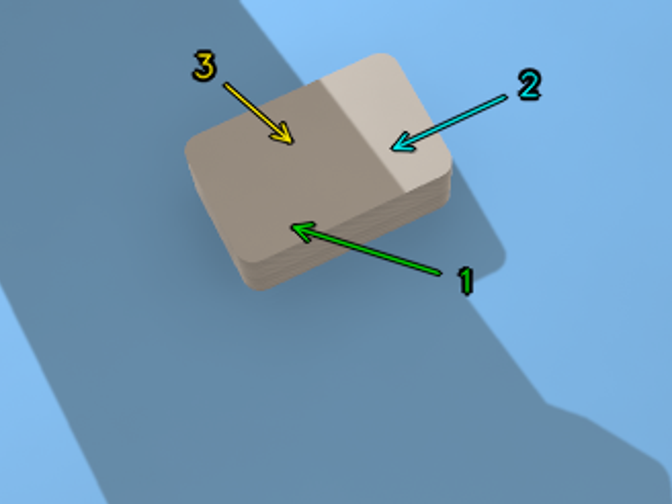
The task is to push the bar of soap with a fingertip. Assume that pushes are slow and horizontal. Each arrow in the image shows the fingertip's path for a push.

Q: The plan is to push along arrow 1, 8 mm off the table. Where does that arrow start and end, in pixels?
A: From (438, 273) to (294, 227)

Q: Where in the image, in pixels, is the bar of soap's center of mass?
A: (320, 172)

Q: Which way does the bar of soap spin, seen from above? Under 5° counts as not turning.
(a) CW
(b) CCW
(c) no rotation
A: a
